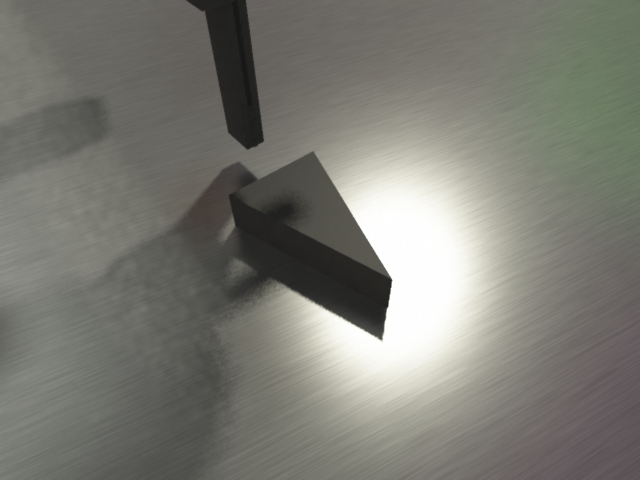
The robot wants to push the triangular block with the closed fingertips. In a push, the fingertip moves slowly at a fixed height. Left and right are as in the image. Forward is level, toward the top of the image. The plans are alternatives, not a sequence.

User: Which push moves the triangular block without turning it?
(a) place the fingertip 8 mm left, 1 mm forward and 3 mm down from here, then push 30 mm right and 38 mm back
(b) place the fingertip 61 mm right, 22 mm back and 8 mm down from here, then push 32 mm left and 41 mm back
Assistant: (a)

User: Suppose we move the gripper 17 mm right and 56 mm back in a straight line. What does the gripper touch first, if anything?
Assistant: The triangular block

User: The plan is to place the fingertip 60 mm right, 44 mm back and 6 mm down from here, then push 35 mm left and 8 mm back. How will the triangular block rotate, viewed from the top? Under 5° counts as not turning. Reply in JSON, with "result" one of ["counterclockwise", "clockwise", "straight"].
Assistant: {"result": "clockwise"}

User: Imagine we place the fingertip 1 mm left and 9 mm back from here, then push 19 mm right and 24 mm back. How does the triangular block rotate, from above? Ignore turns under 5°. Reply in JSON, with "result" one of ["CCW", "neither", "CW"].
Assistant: {"result": "neither"}

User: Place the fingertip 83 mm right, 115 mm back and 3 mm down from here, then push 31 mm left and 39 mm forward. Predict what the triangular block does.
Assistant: It slides along with almost no turn.

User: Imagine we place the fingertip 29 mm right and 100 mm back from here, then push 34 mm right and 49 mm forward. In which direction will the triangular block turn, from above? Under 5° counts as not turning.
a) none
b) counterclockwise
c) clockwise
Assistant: b

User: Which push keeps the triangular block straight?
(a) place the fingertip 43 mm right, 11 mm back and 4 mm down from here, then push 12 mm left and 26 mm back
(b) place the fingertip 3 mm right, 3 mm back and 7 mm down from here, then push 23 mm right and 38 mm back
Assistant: (b)

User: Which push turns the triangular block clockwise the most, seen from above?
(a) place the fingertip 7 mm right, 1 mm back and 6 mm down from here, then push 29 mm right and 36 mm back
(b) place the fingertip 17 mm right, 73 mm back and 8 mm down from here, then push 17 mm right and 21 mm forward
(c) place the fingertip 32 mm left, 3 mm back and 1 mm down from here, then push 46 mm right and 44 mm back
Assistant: (a)
